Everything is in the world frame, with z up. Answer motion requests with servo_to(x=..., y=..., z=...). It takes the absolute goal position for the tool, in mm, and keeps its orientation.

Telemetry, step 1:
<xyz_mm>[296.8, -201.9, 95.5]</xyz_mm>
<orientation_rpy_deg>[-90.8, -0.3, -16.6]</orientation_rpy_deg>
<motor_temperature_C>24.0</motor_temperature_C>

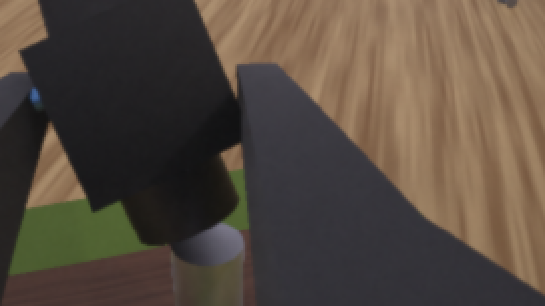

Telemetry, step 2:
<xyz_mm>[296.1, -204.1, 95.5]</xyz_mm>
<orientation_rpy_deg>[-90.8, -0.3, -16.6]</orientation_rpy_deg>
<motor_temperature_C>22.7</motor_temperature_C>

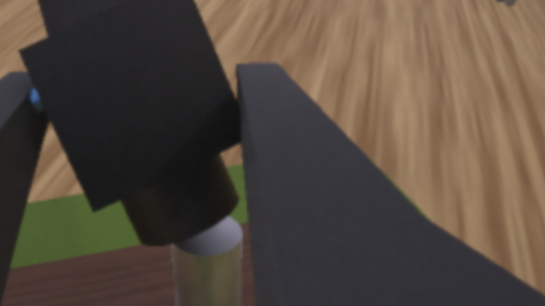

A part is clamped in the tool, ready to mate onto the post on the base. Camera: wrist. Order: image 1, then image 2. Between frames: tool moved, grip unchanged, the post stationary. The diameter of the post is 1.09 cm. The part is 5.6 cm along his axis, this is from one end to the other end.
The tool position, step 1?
[296.8, -201.9, 95.5]
